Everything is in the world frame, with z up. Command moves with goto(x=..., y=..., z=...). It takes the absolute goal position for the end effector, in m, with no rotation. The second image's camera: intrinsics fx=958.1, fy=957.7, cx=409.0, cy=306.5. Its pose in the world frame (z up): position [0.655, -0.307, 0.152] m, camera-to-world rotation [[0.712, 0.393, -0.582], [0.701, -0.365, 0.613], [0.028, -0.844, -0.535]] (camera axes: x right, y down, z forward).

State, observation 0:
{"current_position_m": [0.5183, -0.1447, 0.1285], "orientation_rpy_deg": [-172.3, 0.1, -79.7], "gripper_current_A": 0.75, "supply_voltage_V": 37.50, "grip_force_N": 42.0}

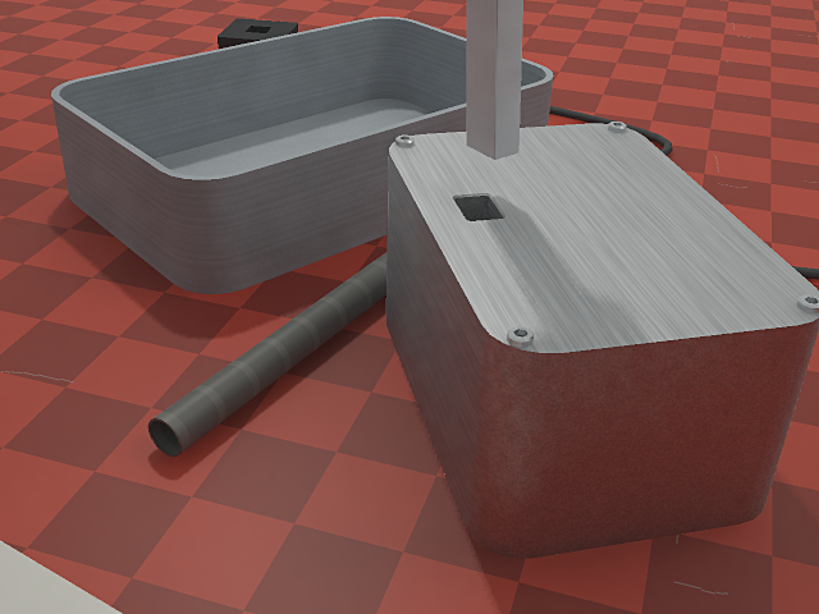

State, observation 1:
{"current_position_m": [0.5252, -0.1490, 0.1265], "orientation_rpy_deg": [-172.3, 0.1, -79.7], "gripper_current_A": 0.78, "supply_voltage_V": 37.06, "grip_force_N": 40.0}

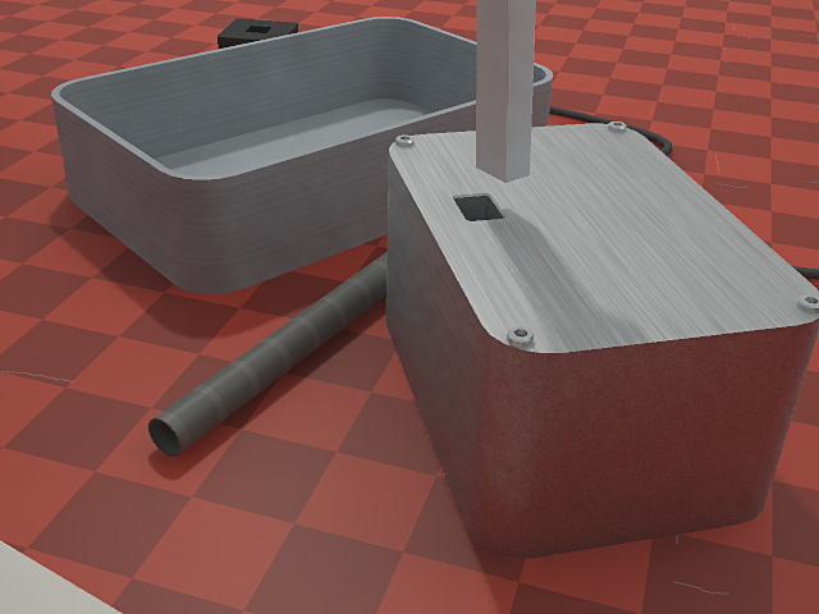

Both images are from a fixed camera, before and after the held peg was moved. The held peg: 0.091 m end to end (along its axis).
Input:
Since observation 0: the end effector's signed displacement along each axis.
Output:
[0.0069, -0.0043, -0.0020]
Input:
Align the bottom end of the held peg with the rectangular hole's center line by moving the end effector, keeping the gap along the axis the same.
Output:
goto(x=0.5216, y=-0.1522, z=0.1265)
